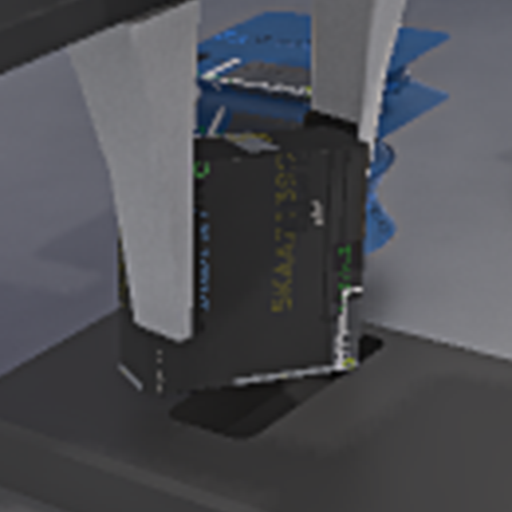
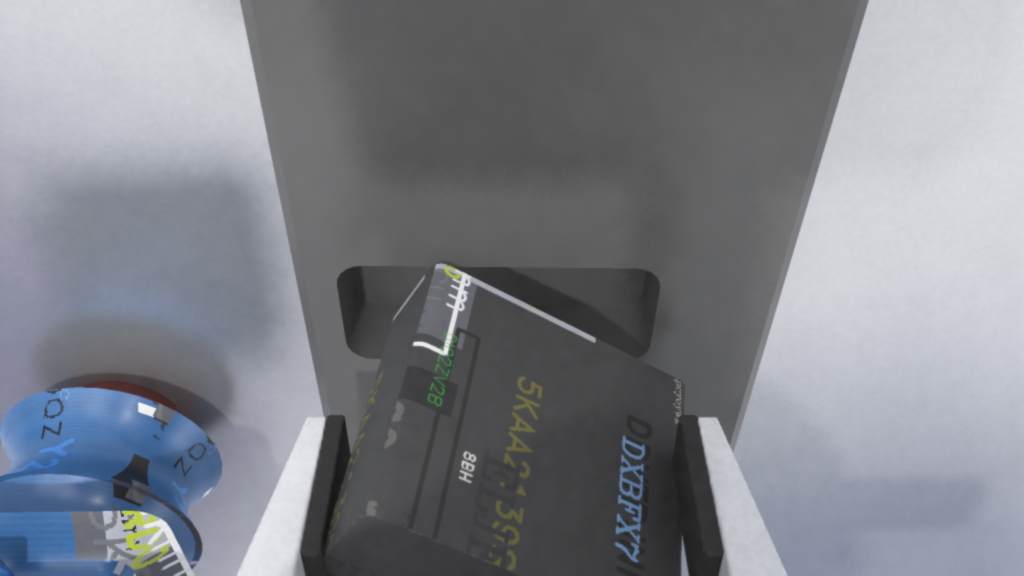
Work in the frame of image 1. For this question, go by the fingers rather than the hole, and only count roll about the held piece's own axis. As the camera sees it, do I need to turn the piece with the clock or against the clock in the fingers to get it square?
against
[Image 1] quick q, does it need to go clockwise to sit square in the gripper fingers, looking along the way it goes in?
no
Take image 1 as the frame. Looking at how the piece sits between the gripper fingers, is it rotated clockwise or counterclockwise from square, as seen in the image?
Clockwise
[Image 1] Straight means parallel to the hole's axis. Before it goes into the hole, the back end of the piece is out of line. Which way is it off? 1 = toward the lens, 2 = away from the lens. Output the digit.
2
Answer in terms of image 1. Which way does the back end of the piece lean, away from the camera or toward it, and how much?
Away from the camera, 6 degrees.
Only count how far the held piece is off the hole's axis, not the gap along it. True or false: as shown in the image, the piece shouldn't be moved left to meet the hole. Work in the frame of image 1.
True
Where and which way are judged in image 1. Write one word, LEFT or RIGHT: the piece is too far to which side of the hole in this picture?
LEFT
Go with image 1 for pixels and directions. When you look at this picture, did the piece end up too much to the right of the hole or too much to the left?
left
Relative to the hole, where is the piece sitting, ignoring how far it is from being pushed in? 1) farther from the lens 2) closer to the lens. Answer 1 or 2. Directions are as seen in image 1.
2
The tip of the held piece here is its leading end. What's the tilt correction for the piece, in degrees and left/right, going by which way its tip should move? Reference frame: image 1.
5° right
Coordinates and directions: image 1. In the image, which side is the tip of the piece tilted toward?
Left
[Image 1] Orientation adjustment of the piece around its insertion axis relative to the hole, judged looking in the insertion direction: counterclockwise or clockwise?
counterclockwise
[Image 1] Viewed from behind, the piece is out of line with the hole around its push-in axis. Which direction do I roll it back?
Counterclockwise
